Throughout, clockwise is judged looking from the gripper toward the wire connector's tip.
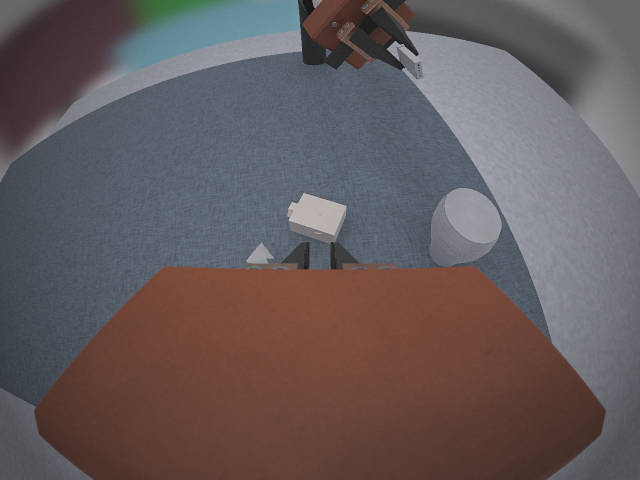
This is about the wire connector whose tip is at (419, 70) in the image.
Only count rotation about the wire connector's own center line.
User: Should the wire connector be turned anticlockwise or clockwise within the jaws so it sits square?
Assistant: clockwise
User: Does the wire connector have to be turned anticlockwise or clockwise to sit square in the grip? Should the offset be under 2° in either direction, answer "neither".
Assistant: clockwise
